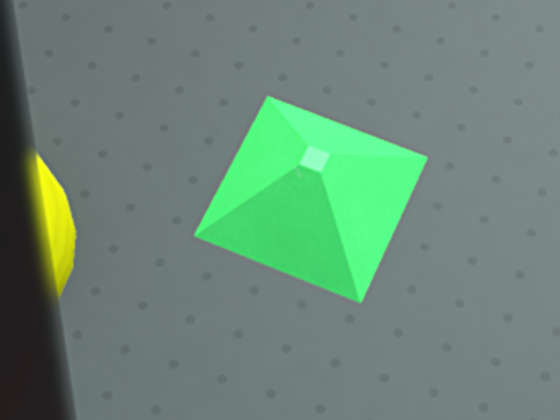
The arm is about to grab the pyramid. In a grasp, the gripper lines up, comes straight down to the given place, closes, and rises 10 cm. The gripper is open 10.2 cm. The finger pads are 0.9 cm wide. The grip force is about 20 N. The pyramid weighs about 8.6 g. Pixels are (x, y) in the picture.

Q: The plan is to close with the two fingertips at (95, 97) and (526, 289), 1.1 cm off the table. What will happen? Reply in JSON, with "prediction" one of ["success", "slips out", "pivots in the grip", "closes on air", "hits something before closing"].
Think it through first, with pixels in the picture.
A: Way in: clear.
The fingers overlap it by 0.5 cm from their tips.
They meet a corner or a slope.
That's too steep for friction to hold.
Answer: {"prediction": "slips out"}
